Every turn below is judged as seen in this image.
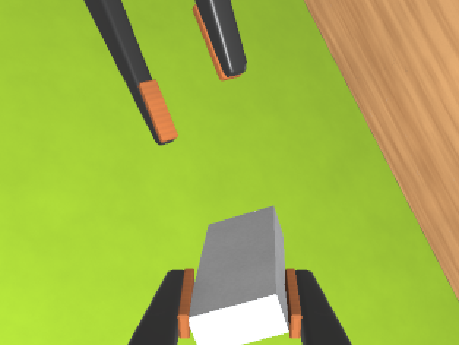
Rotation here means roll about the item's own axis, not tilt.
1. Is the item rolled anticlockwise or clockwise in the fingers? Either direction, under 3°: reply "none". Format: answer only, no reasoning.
anticlockwise
